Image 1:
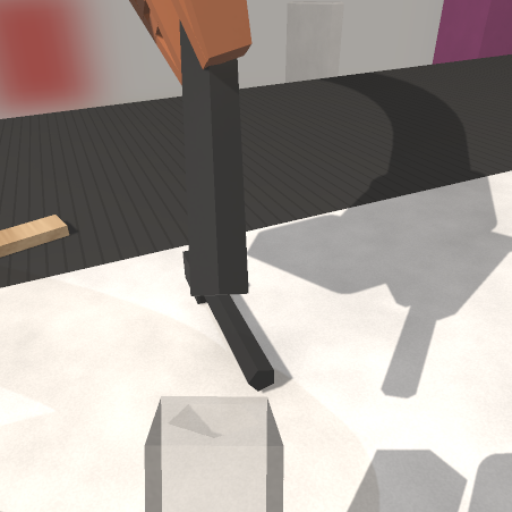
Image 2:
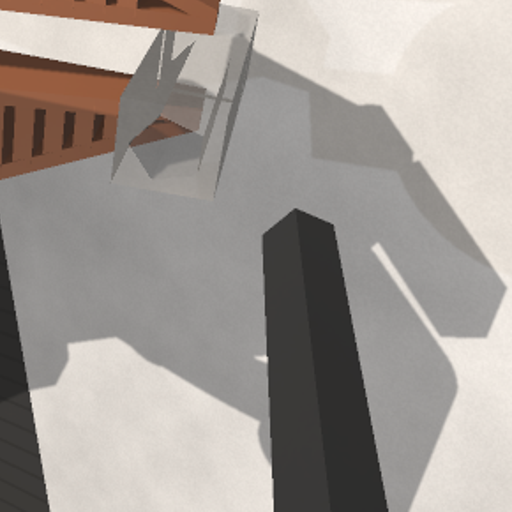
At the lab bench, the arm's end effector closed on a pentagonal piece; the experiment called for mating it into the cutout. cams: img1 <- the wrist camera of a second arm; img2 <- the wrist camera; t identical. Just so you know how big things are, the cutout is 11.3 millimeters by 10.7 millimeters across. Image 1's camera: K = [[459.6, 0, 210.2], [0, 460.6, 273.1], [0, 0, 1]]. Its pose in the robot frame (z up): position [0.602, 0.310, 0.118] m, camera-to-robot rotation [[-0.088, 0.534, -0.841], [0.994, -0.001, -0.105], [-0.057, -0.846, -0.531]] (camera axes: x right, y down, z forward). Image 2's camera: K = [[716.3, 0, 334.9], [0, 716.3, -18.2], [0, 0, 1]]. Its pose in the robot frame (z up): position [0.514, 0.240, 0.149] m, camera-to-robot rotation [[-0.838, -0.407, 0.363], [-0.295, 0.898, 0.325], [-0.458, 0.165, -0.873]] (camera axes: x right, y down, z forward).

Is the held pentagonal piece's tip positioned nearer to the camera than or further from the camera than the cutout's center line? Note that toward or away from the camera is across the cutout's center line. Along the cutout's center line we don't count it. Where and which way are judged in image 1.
further

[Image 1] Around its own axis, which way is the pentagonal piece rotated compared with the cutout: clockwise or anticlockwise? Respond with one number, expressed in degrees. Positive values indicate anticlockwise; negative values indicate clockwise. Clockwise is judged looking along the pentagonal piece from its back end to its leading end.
-2

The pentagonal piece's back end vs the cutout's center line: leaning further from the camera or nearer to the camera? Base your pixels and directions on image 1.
further

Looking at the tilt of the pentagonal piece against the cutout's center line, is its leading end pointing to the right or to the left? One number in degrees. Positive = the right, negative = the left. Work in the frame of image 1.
3
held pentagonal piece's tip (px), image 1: (219, 294)
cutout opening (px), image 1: (214, 417)
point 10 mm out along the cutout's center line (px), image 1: (214, 339)
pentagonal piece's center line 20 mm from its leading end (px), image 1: (214, 177)
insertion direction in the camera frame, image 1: [0.00, 1.00, 0.07]
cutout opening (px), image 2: (168, 150)
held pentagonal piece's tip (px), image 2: (299, 239)
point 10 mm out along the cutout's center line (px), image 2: (150, 192)
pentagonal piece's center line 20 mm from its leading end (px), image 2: (313, 362)
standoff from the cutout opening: 13.0 mm
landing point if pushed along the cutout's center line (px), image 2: (304, 180)
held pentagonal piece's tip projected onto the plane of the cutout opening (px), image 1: (219, 370)

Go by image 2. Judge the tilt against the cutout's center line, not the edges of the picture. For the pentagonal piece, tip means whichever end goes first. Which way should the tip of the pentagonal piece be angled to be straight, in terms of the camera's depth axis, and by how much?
Toward the camera, 3°
